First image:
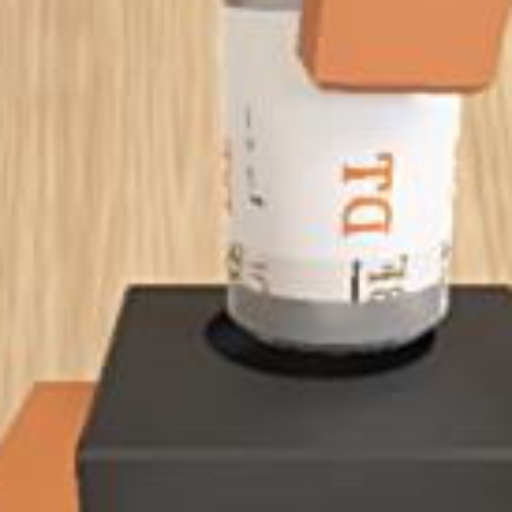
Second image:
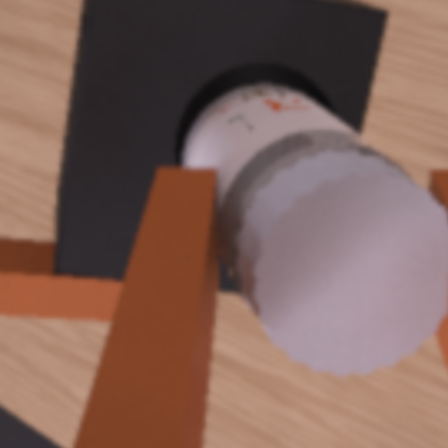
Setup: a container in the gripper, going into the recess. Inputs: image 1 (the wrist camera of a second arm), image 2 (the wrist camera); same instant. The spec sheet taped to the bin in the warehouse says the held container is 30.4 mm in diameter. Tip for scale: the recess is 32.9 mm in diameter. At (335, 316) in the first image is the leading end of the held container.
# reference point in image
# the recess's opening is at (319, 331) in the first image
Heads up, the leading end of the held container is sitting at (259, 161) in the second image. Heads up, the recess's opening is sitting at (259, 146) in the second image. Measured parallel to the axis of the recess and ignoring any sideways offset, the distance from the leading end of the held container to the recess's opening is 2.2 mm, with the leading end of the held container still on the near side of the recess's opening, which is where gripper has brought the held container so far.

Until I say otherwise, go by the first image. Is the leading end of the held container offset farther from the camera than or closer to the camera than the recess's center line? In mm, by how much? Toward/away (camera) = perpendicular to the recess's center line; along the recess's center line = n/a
farther, 0.3 mm
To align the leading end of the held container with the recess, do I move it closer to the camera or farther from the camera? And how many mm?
closer, 0.3 mm
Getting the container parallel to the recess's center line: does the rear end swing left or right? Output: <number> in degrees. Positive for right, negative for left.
1
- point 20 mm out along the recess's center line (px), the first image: (323, 192)
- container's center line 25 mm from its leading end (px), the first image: (338, 136)
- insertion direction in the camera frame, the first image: [0.01, 0.87, 0.48]
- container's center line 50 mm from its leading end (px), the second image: (330, 243)
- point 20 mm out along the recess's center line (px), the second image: (279, 174)
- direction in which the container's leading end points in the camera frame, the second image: [-0.21, -0.30, 0.93]
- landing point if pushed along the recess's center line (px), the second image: (257, 158)
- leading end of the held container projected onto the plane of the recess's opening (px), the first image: (335, 330)
